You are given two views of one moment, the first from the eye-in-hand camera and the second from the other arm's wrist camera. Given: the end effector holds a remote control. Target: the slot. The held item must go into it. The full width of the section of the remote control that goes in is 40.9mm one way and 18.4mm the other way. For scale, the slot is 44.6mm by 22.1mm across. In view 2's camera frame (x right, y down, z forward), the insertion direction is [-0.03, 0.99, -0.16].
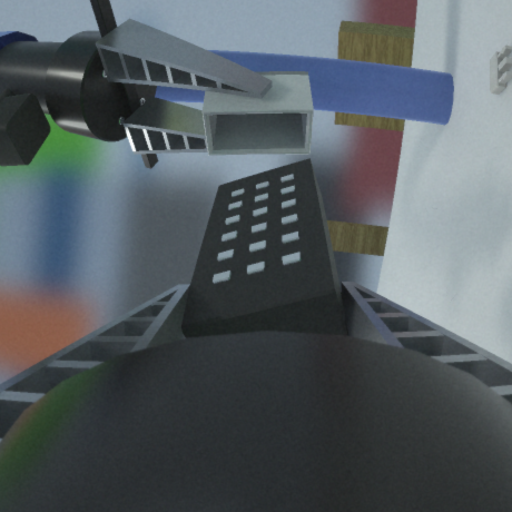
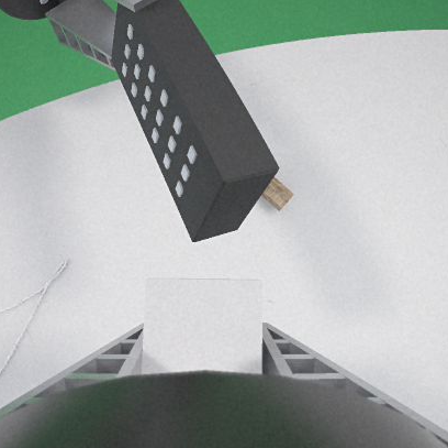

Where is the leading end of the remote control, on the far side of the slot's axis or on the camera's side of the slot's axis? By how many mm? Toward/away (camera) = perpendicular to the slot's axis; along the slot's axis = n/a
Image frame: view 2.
5 mm to the far side

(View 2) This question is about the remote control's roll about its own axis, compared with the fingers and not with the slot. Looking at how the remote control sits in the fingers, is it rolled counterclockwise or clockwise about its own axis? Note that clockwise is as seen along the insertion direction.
Counterclockwise

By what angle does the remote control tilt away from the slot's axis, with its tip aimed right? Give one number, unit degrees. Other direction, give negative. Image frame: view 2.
24.3

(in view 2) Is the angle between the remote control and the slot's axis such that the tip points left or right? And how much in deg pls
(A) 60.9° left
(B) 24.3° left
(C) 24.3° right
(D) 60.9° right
C

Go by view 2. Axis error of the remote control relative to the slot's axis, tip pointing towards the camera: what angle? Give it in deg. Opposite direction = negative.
-0.9

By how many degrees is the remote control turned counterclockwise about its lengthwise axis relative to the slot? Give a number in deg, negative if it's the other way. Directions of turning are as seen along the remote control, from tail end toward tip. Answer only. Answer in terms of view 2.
17.8
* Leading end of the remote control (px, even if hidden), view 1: (270, 189)
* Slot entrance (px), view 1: (258, 133)
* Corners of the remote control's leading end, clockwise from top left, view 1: (221, 185), (308, 159), (319, 194), (234, 218)
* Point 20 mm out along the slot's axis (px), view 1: (258, 162)
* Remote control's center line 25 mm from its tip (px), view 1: (269, 215)
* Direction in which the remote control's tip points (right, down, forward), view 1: [0.04, -0.58, 0.81]
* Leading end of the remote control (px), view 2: (232, 209)
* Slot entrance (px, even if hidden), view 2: (208, 300)
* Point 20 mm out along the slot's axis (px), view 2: (210, 235)
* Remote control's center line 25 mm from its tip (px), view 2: (202, 147)
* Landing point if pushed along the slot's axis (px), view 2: (231, 304)
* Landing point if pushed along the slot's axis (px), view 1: (269, 143)

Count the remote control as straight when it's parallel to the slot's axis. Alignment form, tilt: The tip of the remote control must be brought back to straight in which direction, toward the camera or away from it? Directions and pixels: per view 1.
The tip must be brought back 24.2° toward the camera.

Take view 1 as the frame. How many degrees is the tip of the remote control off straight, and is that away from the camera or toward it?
24.2°, away from the camera
